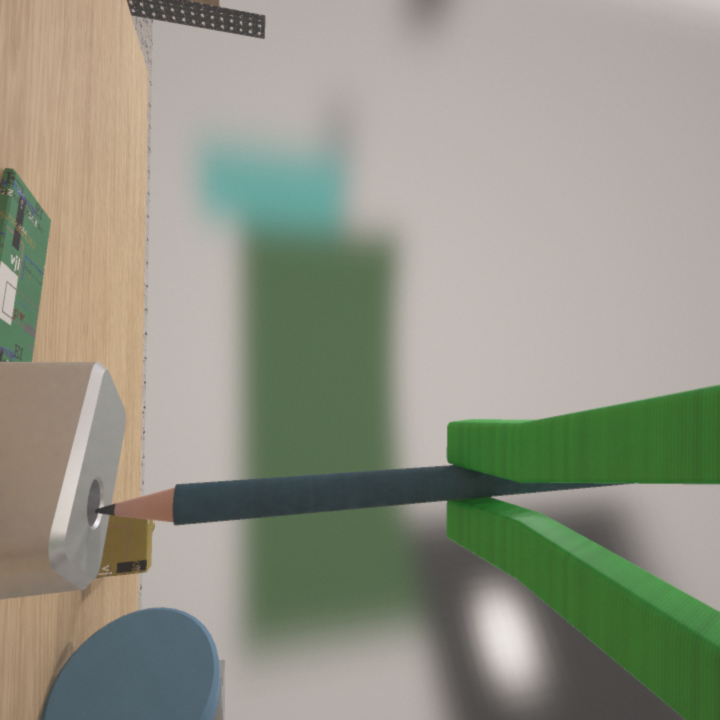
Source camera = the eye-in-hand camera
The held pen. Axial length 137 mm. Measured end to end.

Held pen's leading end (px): (95, 511)
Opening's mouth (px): (96, 502)
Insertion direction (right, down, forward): [-0.97, 0.00, -0.25]
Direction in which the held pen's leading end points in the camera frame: [-0.97, 0.00, -0.25]

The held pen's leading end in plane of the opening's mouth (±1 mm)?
Yes
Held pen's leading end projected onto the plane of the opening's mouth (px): (94, 511)
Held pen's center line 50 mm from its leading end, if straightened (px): (359, 489)
